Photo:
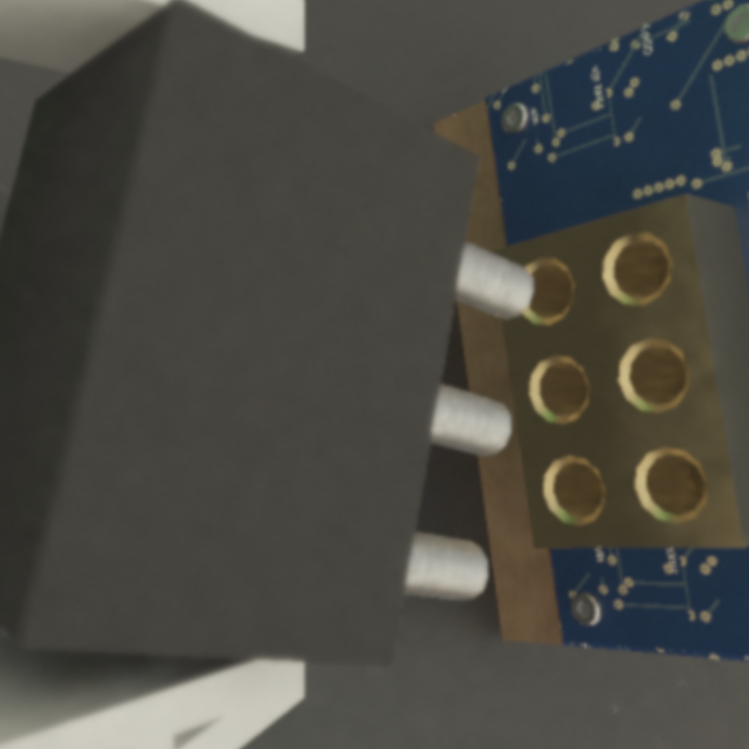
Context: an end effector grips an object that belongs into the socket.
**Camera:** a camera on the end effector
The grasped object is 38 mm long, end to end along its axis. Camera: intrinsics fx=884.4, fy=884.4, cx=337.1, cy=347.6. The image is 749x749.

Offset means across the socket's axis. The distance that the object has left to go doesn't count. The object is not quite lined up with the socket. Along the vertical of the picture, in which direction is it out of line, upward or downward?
Downward

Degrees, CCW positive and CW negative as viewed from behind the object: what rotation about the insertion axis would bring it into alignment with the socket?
9°

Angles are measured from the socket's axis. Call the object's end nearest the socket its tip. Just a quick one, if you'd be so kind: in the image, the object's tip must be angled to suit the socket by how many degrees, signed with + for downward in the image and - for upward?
-15°

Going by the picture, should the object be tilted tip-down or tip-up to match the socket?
tip-up

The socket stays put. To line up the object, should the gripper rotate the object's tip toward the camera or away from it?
Rotate the tip 6° away from the camera.
